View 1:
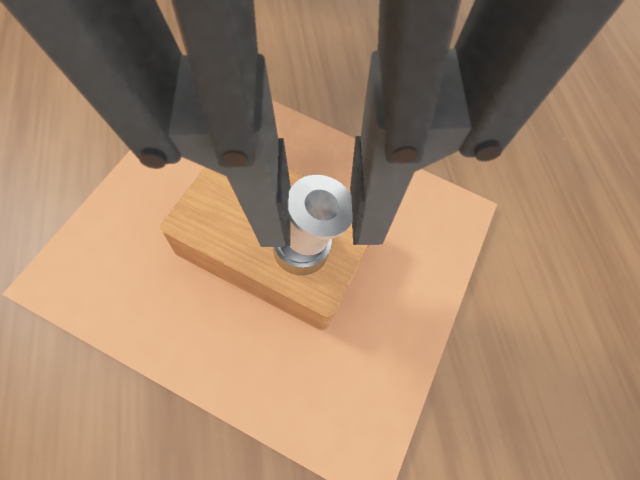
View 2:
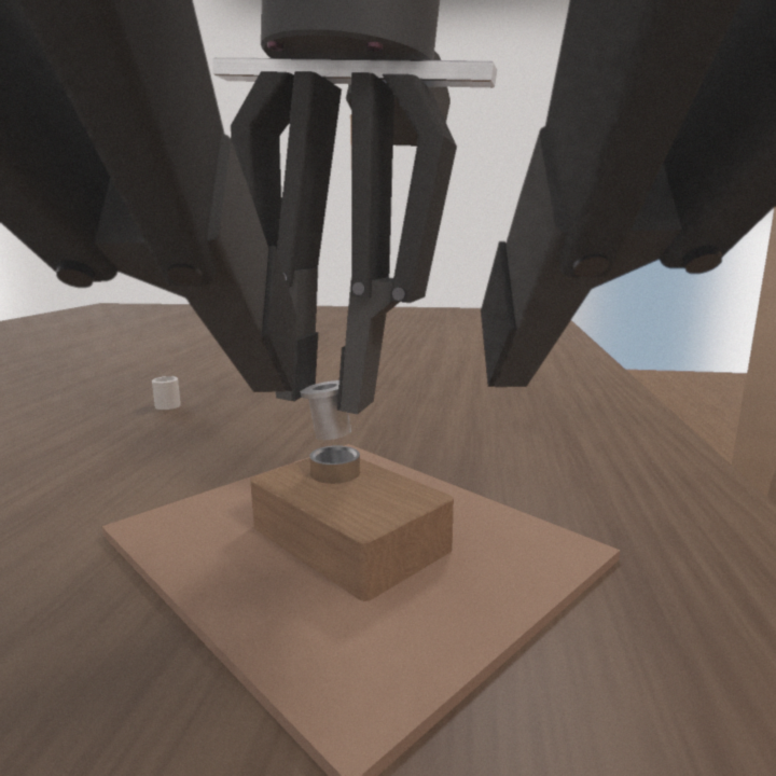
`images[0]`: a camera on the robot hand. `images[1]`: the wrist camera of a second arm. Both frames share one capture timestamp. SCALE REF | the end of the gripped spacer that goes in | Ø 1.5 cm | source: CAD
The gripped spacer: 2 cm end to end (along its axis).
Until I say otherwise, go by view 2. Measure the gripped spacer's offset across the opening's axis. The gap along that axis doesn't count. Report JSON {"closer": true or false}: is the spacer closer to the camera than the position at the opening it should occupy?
{"closer": false}
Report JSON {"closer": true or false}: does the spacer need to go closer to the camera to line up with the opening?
{"closer": true}
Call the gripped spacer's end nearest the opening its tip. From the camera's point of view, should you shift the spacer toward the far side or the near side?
The near side
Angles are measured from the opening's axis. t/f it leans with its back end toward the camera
false
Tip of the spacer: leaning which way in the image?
Right
